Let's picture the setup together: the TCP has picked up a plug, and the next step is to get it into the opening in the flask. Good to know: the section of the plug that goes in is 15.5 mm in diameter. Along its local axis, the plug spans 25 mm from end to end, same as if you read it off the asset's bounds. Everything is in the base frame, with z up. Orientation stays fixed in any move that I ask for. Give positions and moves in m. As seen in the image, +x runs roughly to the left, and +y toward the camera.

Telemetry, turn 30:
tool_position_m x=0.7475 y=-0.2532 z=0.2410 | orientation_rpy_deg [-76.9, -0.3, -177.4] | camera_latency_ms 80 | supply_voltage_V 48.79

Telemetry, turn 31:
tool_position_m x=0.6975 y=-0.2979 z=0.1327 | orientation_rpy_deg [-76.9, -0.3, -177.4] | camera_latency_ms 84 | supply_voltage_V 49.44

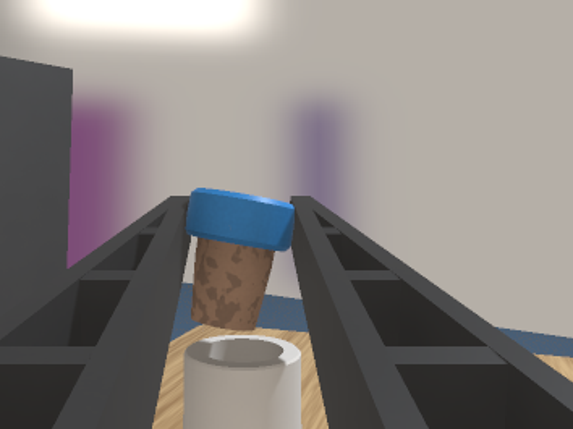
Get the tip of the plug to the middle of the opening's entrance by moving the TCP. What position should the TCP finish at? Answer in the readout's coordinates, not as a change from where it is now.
x=0.6936 y=-0.2982 z=0.1277
